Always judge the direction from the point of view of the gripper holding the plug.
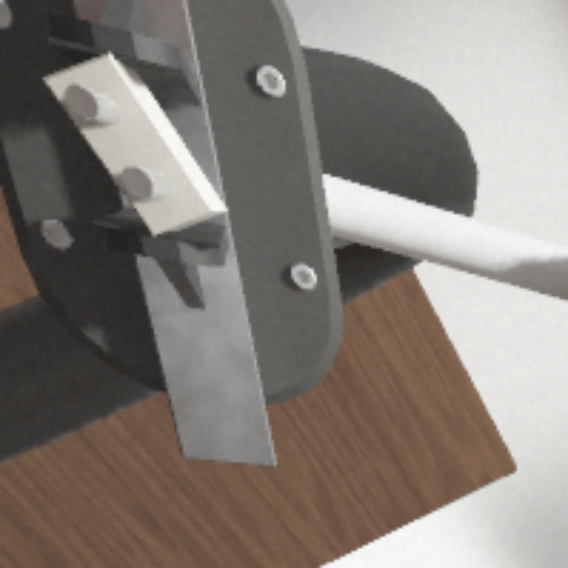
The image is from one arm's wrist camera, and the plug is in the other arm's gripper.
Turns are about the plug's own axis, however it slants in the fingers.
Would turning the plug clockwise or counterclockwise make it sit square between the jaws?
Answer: Counterclockwise
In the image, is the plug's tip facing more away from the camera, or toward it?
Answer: Toward
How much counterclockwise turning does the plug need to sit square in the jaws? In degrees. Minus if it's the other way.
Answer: 28.5
